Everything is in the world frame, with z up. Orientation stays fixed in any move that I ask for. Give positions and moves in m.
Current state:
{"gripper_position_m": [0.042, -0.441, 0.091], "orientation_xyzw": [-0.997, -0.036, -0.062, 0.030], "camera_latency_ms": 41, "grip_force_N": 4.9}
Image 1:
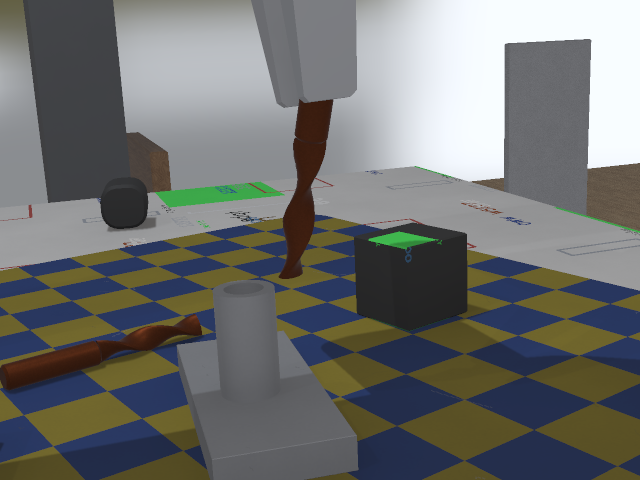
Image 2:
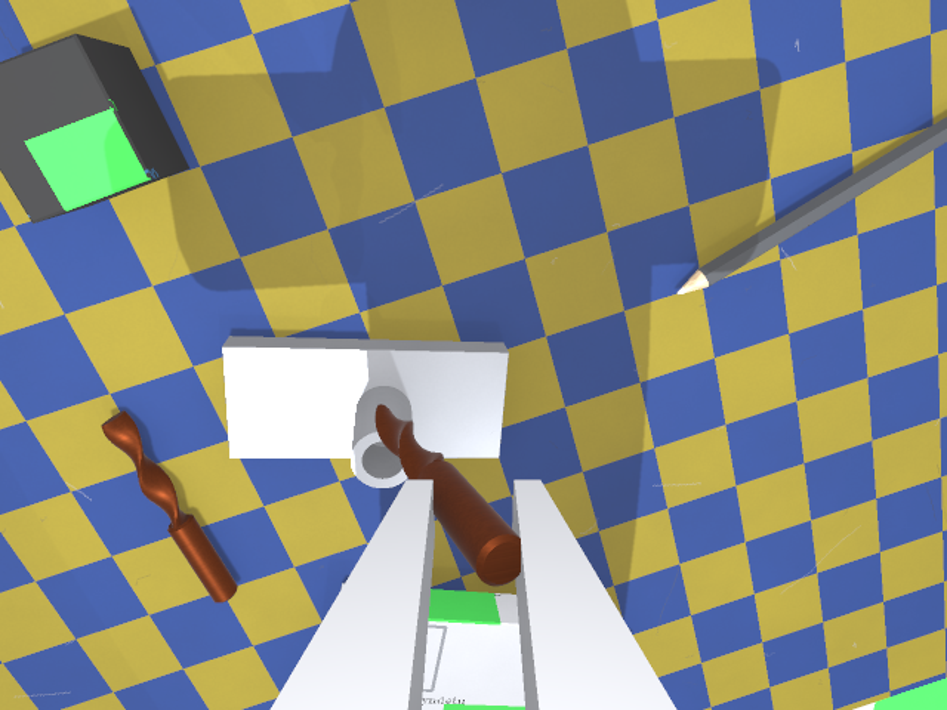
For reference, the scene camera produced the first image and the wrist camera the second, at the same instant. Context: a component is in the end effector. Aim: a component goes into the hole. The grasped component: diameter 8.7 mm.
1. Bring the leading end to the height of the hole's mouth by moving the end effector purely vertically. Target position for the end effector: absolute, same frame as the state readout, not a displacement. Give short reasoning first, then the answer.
Now at [0.042, -0.441, 0.091]
Move by [0.000, 0.000, -0.003]
x: 0.042 + 0.000 = 0.042
y: -0.441 + 0.000 = -0.441
z: 0.091 - 0.003 = 0.088
So: [0.042, -0.441, 0.088]
